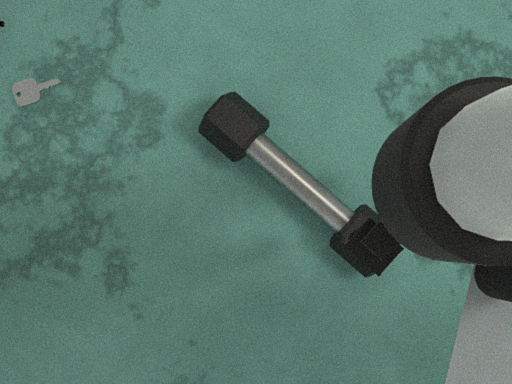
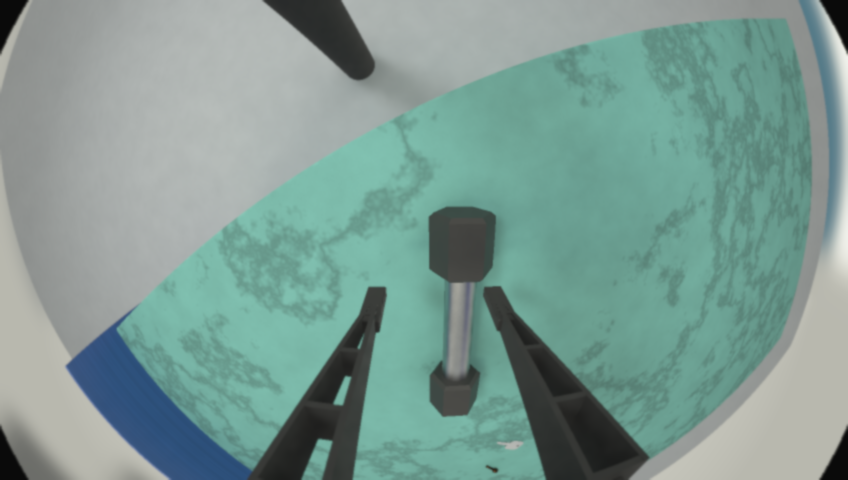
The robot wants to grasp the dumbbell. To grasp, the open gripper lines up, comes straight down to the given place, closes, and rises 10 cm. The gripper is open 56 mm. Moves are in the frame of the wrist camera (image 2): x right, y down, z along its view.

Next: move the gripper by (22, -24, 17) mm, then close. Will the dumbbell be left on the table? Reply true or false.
true

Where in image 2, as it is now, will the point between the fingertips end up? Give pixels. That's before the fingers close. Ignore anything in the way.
(469, 249)

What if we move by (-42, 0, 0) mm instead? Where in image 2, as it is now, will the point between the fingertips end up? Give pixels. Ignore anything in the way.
(362, 291)

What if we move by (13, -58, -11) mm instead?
(460, 187)

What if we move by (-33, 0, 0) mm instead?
(379, 291)

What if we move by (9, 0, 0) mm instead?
(450, 292)
